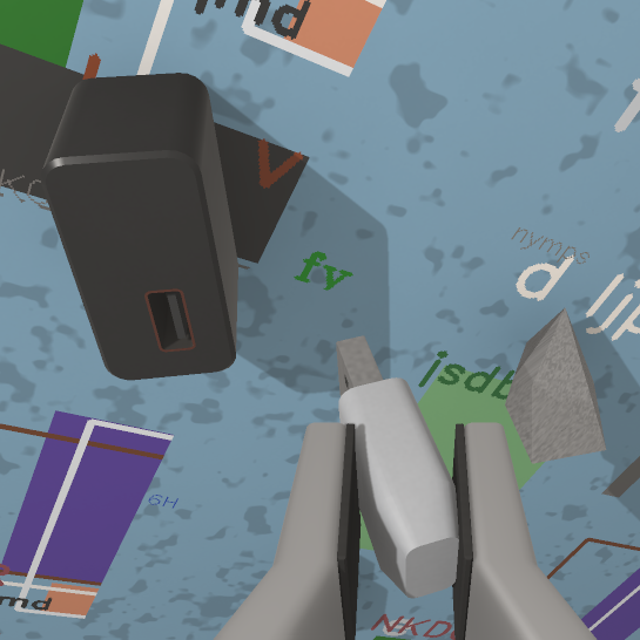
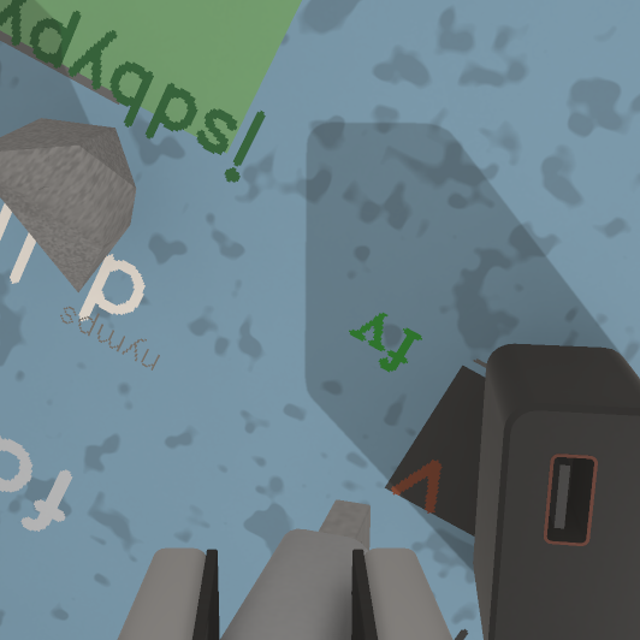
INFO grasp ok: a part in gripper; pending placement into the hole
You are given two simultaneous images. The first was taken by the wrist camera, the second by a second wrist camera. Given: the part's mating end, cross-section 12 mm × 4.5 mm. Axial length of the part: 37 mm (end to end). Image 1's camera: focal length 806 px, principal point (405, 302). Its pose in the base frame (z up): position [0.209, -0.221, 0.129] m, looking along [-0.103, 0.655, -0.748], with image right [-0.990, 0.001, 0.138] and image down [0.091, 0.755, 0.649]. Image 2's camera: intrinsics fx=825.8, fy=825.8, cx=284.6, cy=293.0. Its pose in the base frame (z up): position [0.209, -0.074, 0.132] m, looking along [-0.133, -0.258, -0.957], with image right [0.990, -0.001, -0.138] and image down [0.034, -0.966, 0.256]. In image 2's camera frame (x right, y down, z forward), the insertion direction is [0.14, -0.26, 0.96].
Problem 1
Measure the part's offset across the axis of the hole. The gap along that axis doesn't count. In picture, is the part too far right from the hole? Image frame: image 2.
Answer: No

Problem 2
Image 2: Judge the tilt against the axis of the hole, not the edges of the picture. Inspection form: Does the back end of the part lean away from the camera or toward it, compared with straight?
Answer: The back end leans 2° toward the camera.

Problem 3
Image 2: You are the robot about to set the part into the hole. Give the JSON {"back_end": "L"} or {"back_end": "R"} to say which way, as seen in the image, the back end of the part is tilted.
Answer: {"back_end": "L"}
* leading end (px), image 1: (351, 365)
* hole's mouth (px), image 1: (170, 321)
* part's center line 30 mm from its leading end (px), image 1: (414, 522)
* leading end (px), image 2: (352, 544)
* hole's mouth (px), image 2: (570, 500)
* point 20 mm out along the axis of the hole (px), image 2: (604, 588)
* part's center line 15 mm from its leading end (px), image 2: (318, 617)
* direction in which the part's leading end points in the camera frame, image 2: [0.32, -0.24, 0.92]
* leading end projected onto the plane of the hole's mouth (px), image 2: (358, 488)
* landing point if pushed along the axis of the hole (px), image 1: (344, 304)
